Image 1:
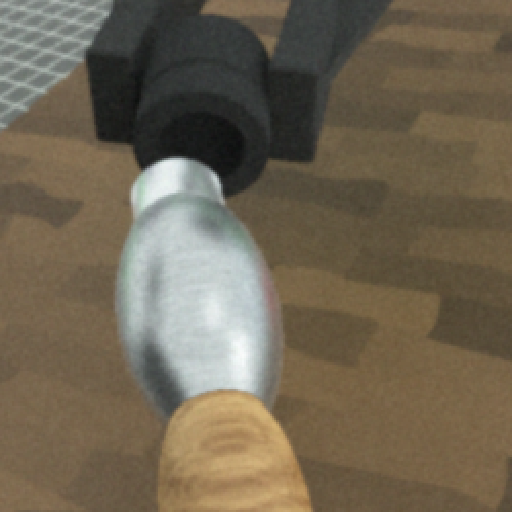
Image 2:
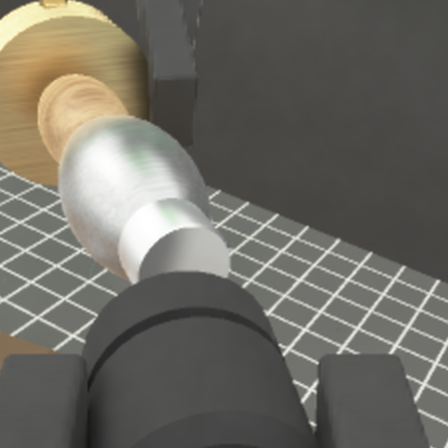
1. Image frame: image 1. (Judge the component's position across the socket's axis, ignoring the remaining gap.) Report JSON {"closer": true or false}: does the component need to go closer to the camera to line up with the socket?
{"closer": false}
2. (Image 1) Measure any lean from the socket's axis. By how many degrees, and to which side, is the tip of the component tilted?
11° to the left
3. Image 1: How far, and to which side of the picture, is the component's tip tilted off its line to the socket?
11° to the left
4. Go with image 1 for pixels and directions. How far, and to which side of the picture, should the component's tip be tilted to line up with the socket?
11° to the right
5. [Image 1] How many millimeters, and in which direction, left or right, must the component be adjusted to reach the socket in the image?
2.8 mm, right
